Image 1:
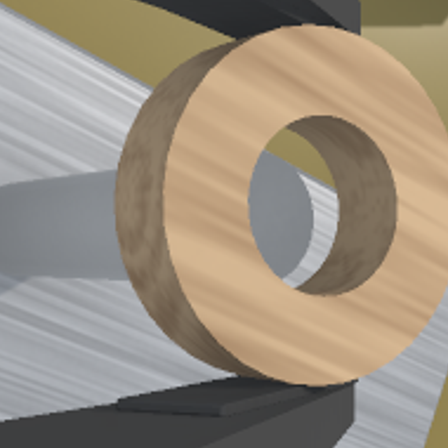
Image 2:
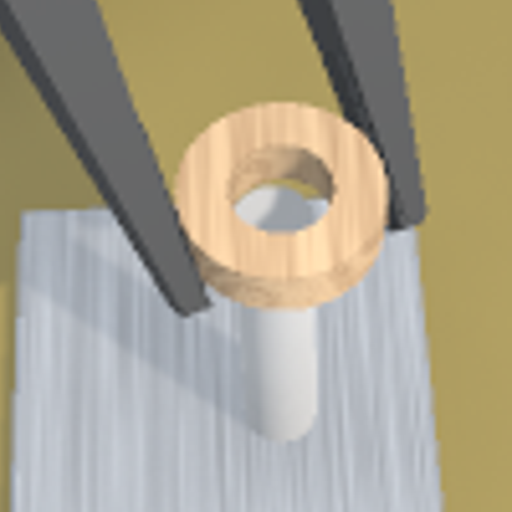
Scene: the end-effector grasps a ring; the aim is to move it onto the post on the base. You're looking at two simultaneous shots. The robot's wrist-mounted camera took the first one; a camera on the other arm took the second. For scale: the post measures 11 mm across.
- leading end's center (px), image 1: (269, 209)
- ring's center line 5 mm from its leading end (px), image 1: (303, 207)
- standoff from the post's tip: 0.2 mm
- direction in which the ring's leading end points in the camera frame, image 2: [0.02, 0.59, 0.81]
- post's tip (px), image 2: (273, 220)
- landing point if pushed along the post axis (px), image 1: (267, 209)
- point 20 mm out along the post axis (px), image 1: (410, 211)
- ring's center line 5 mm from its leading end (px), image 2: (281, 201)

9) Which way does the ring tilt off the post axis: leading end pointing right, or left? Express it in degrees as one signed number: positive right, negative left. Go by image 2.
0
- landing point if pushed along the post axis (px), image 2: (281, 223)
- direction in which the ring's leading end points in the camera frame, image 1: [-0.62, -0.01, 0.78]
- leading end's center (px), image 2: (281, 222)
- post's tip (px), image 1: (257, 218)

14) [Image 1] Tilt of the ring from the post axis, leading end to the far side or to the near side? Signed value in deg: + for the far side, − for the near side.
0
